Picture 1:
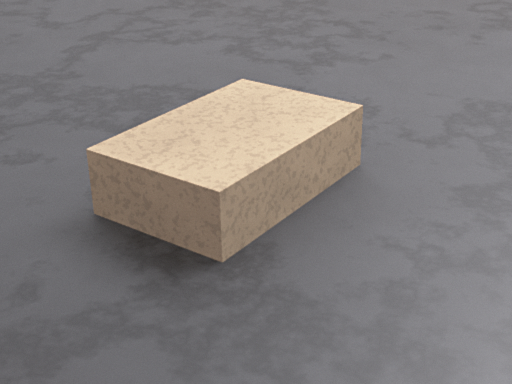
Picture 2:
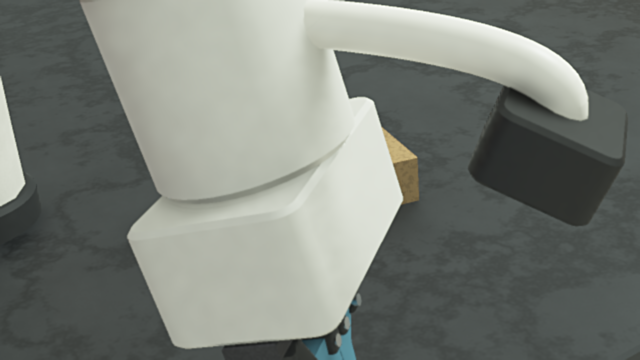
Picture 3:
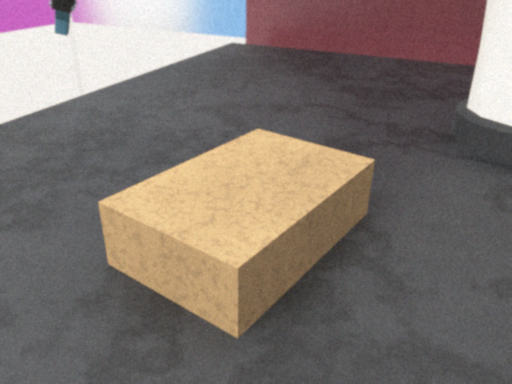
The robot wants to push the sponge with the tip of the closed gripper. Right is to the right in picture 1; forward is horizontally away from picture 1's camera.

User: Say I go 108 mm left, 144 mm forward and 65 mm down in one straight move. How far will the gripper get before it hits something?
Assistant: About 154 mm
